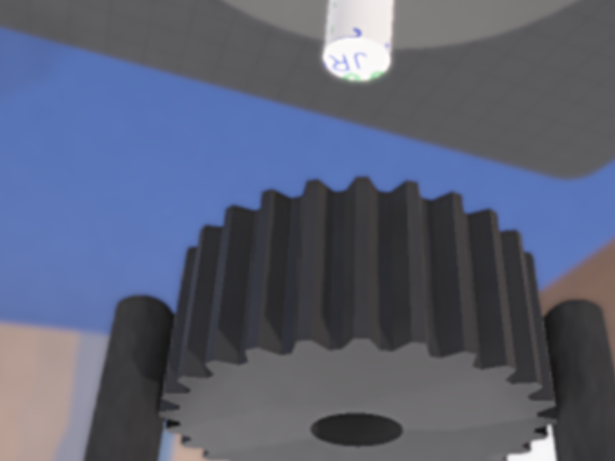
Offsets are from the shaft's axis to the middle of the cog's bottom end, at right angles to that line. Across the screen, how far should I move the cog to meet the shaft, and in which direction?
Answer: 2.9 mm to the left
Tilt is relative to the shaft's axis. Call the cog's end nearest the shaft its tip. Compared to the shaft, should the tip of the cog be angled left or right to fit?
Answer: Right.
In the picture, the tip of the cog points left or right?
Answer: left
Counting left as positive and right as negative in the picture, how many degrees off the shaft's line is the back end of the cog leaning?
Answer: -2.6°
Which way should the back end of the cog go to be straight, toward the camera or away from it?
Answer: Away from the camera, by 12.7°.
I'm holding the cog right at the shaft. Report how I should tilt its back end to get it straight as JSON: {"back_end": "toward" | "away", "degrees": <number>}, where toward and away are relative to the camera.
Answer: {"back_end": "away", "degrees": 12.7}
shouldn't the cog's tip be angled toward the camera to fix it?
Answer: yes
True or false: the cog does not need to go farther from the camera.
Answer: False
